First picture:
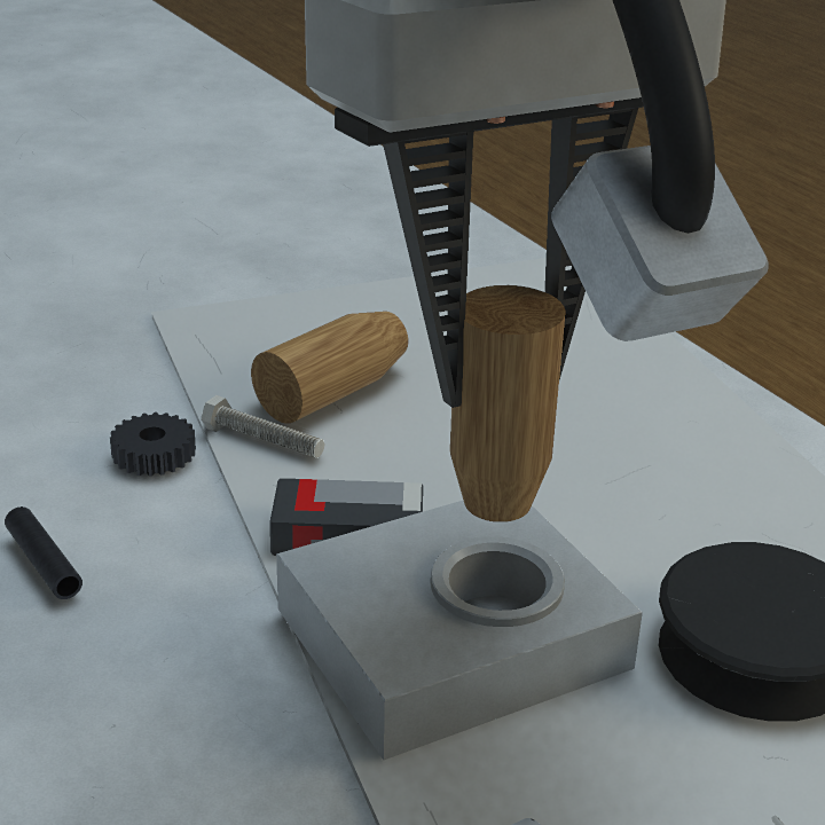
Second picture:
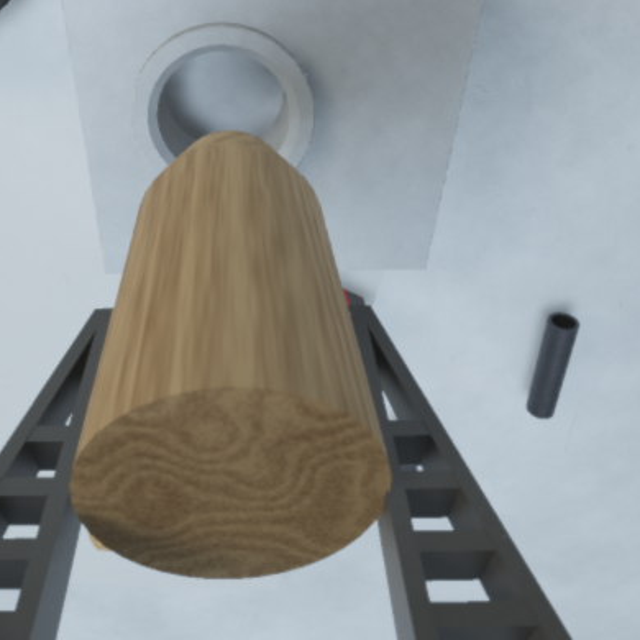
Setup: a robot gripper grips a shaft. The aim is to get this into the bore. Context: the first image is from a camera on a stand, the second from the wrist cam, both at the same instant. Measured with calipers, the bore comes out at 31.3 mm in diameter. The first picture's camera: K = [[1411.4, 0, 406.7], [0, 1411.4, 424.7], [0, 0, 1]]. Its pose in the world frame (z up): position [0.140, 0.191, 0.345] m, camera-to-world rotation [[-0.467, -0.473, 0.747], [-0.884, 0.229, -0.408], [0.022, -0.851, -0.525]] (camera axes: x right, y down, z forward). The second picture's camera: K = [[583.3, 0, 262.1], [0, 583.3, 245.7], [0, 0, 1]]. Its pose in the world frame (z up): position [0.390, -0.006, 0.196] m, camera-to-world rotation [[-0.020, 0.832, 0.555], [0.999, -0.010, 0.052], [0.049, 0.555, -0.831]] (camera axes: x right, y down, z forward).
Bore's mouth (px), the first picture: (497, 575)
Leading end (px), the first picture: (497, 502)
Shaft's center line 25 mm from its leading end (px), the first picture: (502, 434)
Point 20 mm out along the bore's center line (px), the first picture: (501, 524)
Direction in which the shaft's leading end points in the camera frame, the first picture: [-0.02, 0.85, 0.53]
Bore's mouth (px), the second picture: (223, 121)
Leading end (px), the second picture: (230, 180)
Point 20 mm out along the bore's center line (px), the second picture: (223, 158)
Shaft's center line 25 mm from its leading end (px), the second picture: (231, 254)
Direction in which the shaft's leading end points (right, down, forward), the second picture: [-0.05, -0.55, 0.83]
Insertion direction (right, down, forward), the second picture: [-0.05, -0.55, 0.83]
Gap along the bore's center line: 28.4 mm
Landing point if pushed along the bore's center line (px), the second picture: (230, 124)
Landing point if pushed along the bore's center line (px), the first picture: (492, 575)

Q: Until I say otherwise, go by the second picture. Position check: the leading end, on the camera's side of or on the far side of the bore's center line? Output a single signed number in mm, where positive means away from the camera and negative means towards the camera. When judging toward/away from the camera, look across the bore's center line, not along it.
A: +0.6

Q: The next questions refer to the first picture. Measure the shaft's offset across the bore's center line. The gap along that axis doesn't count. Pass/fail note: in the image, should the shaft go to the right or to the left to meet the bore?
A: To the right

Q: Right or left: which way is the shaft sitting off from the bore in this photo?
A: left

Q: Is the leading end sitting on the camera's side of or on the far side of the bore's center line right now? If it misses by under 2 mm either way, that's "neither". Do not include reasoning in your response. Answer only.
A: neither
